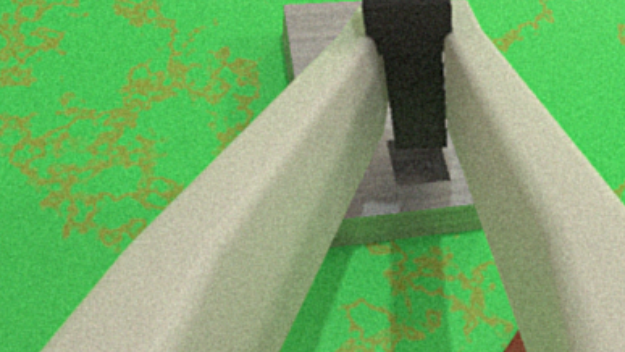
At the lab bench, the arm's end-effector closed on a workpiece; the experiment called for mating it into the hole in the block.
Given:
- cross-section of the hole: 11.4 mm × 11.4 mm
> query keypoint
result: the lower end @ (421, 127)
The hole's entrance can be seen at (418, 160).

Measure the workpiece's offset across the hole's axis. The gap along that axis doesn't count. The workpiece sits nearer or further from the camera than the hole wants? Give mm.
Further, 2.2 mm.
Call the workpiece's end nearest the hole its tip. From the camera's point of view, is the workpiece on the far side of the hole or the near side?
The far side
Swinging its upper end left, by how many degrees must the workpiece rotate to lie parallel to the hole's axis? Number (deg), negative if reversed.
-11
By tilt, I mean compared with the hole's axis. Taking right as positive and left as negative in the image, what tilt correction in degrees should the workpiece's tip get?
-11°
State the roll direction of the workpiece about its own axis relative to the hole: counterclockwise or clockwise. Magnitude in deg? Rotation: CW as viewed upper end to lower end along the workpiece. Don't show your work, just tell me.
12° clockwise
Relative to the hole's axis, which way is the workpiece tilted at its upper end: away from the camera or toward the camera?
Toward
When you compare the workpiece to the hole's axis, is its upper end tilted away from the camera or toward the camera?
Toward
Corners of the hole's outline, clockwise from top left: (386, 140), (438, 135), (451, 180), (396, 186)
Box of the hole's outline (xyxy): [386, 135, 451, 186]
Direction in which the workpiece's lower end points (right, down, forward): [0.03, 0.68, 0.73]
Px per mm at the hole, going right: 4.9
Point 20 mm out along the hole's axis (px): (433, 98)
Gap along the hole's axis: 7.8 mm
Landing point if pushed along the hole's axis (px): (415, 150)
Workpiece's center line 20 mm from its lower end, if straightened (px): (437, 62)
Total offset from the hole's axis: 2.4 mm
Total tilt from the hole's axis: 12°
